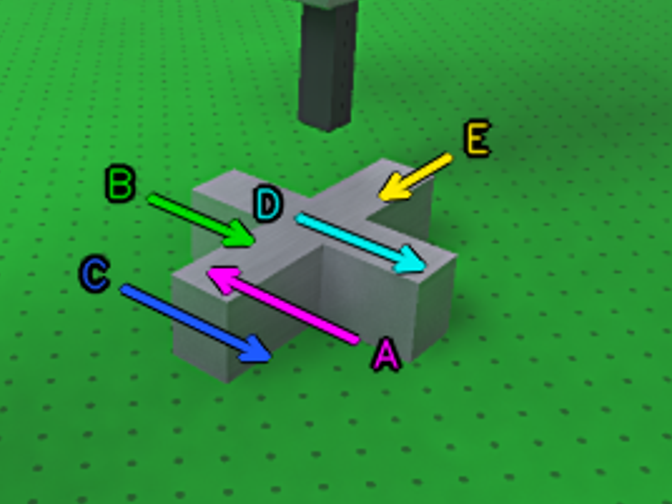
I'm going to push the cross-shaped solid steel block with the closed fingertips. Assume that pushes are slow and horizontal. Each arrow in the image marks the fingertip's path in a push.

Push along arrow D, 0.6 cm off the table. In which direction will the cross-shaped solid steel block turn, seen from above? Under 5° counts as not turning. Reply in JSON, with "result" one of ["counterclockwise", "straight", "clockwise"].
{"result": "clockwise"}
